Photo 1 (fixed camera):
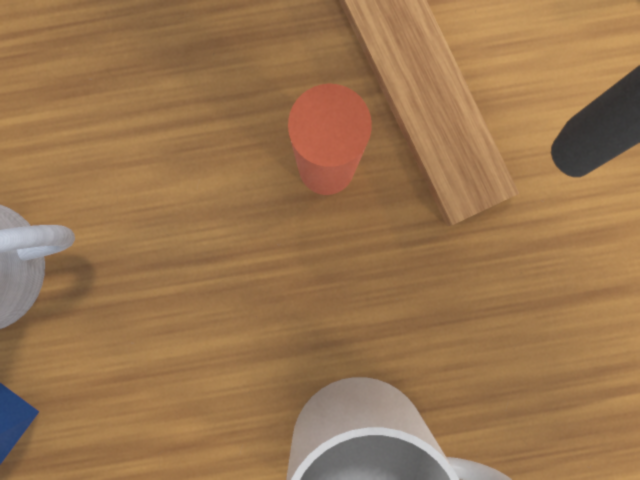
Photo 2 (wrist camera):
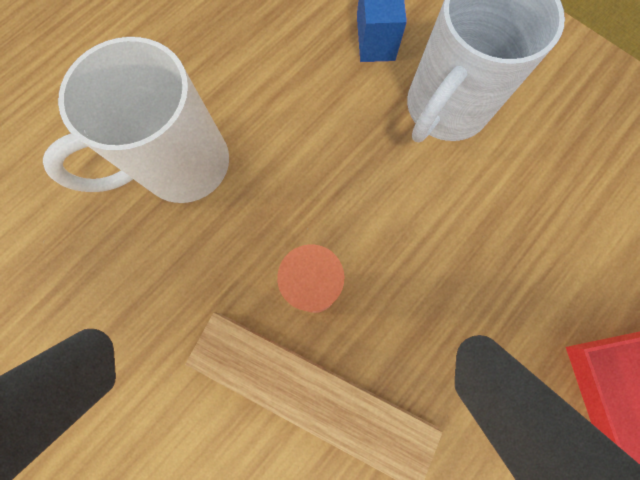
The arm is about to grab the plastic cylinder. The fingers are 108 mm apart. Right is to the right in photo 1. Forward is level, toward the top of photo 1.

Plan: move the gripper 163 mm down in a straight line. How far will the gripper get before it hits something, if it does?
About 136 mm
